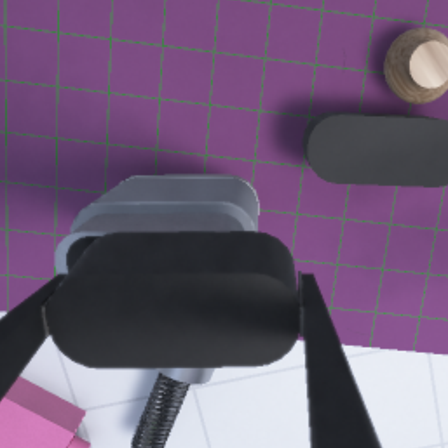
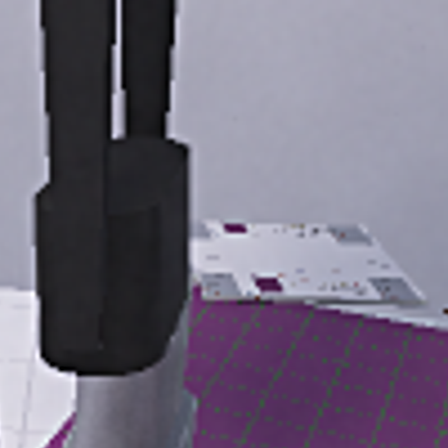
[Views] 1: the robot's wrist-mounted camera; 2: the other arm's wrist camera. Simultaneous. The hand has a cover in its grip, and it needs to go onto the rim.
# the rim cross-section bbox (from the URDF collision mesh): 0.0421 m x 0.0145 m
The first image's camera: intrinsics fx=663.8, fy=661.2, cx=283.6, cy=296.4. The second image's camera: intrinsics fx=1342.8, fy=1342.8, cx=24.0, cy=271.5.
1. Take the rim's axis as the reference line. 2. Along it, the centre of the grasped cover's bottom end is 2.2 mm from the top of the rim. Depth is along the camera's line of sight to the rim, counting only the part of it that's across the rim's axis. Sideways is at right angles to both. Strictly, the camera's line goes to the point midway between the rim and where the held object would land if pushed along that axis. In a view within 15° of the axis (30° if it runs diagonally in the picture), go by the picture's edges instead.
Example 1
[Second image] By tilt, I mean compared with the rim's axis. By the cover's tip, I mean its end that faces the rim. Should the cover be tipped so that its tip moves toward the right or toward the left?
Its tip should move toward the left.
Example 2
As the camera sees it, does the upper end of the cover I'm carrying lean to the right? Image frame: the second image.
No
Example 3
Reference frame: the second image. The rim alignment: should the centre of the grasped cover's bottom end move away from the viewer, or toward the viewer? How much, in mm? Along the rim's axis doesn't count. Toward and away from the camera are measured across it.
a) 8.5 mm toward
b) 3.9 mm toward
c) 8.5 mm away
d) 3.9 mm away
c
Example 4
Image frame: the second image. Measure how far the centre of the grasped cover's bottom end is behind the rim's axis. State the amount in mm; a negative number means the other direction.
-8.5
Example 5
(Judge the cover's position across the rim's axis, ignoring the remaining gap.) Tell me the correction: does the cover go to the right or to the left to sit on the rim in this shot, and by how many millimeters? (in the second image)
To the right, 3.2 millimeters
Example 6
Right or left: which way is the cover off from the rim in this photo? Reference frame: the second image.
It's off to the left.
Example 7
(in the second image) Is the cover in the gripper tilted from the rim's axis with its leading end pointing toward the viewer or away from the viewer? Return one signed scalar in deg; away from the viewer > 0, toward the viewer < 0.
-1
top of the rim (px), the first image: [149, 263]
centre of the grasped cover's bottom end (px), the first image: [188, 273]
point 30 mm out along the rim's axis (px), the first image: [122, 305]
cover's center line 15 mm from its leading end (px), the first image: [181, 299]
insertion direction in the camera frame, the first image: [-0.03, -0.30, 0.95]
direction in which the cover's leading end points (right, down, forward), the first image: [-0.03, -0.39, 0.92]
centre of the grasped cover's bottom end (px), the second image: [119, 320]
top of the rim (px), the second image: [138, 314]
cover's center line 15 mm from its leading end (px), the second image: [117, 235]
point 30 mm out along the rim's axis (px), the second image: [153, 148]
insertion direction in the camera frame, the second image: [-0.05, 0.93, 0.36]
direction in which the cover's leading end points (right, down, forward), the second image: [0.04, 0.94, 0.33]
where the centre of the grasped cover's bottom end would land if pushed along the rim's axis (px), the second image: [118, 332]
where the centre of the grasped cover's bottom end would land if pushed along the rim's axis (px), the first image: [189, 270]
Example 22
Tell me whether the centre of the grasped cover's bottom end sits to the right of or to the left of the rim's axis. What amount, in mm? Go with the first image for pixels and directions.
8.7 mm right
